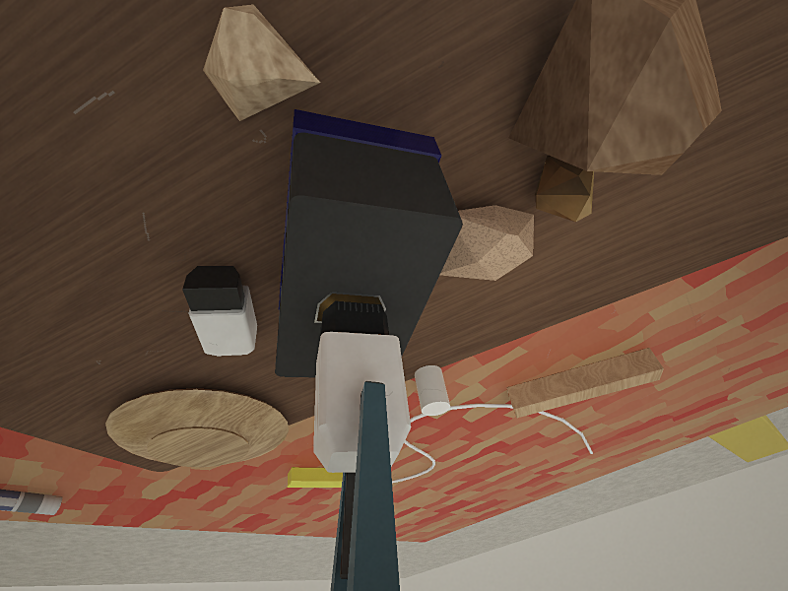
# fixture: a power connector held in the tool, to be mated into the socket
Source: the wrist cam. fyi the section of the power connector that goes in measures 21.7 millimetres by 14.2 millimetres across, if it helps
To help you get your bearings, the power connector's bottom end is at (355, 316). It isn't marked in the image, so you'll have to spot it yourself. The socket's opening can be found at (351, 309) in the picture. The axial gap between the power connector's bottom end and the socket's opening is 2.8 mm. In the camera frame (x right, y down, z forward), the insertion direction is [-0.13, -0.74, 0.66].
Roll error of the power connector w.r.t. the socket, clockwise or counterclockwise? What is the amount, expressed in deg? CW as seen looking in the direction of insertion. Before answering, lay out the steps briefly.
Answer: Across its leading end, its midline runs from (322, 313) to (386, 318)
Matched to the socket, that would run from (322, 313) to (385, 318)
So it's rolled about 2° counterclockwise
So: 2° counterclockwise
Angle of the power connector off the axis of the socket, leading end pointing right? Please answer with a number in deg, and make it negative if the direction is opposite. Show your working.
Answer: Leading end at (355, 316)
30 mm back along its center line: (358, 394)
If it were straight, that would be at (362, 395)
The difference has a component of 3.2 px left
At about 3.46 px/mm, that's 3.2 / 3.46 = 0.9 mm
Its rear end leans asin(0.9 / 30) = 2° that way, so its leading end points right
So: 2
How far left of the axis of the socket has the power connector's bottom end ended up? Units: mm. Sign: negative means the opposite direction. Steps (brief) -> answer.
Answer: Leading end at (355, 316), socket at (351, 309)
Gap along the axis ≈ 2.8 mm
Pushed straight in, it lands at (354, 309)
Its miss has a component of 2.6 px right
Scale that way ≈ 2.92 px/mm
Offset = 2.6 / 2.92 = 0.9 mm
So: -0.9
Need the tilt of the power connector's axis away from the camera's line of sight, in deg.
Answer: 50
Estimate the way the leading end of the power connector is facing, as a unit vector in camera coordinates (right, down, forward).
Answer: [-0.10, -0.73, 0.67]
